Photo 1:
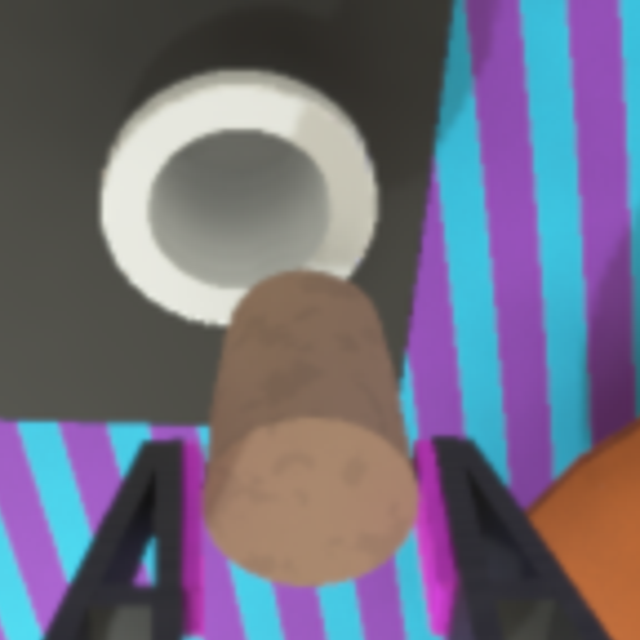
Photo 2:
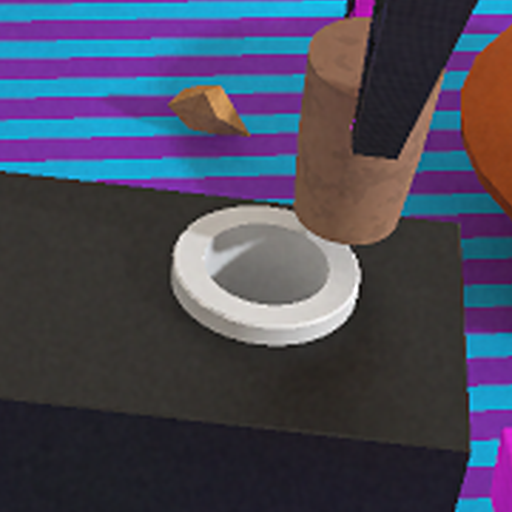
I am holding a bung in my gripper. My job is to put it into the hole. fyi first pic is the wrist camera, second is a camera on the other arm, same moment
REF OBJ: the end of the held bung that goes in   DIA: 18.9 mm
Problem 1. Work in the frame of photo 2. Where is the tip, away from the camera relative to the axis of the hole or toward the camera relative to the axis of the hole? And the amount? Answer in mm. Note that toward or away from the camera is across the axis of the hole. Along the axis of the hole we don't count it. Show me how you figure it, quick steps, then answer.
Photo 2: tip at (346, 209), hole at (266, 263)
Photo 1: tip at (303, 335), hole at (239, 211)
Let g be the gap along the axis, d the offset away from photo 2's camera, and s the offset to the right in photo 2
s ≈ 10.6 mm
In photo 2 it looks 10.1 mm out along the axis: 0.77 g + 0.63 d - 0.01 s = 10.1
In photo 1 it looks 6.2 mm across the axis (right is positive): 0.98 d - 0.19 s = 6.2
Solving: g = 6.4 mm, d = 8.4 mm
=> away, 8.4 mm
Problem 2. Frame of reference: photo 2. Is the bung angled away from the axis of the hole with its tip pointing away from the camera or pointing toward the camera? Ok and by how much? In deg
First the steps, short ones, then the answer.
If it were straight, the bung would be seen about 52° from end-on
It's seen about 51° from end-on
Its back end leans 52 - 51 = 1° toward the camera, so its tip points away from the camera
=> away, 1°
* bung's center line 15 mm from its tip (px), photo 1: (307, 418)
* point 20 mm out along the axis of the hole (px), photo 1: (244, 311)
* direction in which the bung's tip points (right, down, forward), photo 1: [0.00, -0.62, 0.78]
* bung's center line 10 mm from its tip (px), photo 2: (356, 159)
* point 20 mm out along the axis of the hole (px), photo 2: (283, 159)
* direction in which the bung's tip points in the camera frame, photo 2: [-0.08, 0.67, 0.74]
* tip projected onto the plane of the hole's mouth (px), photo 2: (339, 241)
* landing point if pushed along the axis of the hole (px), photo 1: (300, 304)
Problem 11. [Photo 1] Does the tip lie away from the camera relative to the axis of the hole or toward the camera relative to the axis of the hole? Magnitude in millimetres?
away, 12.2 mm
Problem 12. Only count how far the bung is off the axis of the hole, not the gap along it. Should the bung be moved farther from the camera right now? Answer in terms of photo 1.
No
